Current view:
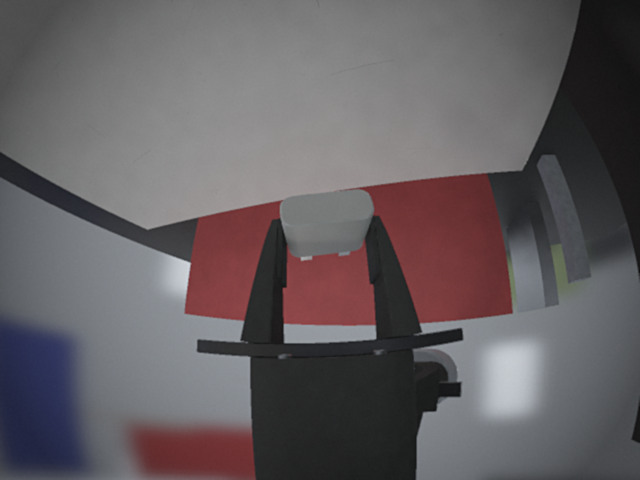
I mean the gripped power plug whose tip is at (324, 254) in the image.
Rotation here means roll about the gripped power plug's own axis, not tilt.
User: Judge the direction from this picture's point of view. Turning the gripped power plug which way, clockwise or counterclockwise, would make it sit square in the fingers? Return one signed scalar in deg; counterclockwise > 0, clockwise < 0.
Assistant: -6

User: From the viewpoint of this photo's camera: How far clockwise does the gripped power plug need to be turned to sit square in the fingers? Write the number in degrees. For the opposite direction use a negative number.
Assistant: 6

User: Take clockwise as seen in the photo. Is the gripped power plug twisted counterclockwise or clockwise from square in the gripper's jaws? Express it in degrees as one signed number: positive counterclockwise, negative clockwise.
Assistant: 6

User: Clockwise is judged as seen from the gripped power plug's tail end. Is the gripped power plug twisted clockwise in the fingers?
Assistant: No
